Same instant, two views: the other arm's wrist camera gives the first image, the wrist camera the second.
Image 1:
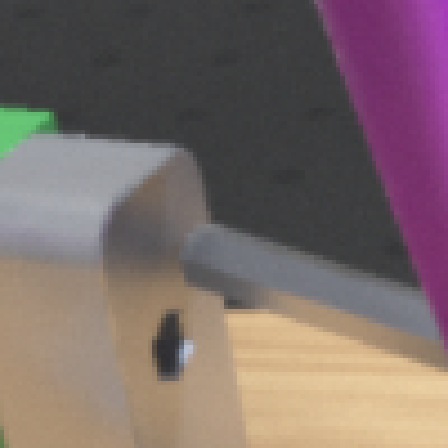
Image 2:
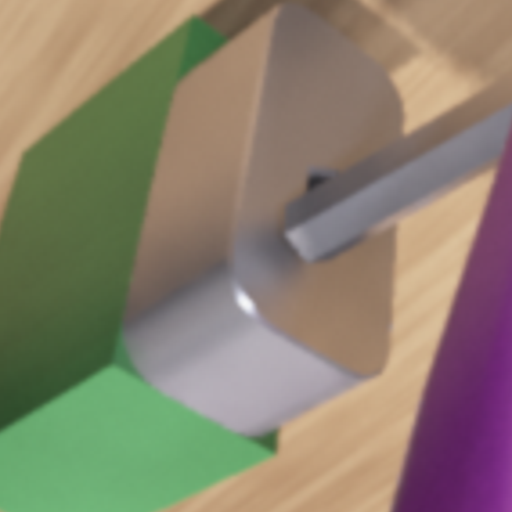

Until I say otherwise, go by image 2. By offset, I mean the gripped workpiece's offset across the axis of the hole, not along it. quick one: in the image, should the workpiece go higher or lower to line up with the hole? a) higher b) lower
a
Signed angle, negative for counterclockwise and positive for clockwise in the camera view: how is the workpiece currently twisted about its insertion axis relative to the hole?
-7°
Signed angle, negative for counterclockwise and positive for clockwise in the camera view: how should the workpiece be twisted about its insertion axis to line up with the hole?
7°
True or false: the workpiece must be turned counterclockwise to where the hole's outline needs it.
False
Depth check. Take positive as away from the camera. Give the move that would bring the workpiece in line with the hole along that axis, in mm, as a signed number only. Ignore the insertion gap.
+10.9
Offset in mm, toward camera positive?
10.9 mm
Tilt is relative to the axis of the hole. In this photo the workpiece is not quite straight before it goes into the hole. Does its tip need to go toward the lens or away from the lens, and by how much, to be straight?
Away from the lens, 10°
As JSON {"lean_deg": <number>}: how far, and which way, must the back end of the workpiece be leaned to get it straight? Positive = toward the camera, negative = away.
{"lean_deg": 10}
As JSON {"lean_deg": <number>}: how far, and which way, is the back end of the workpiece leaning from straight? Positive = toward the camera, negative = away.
{"lean_deg": -10}
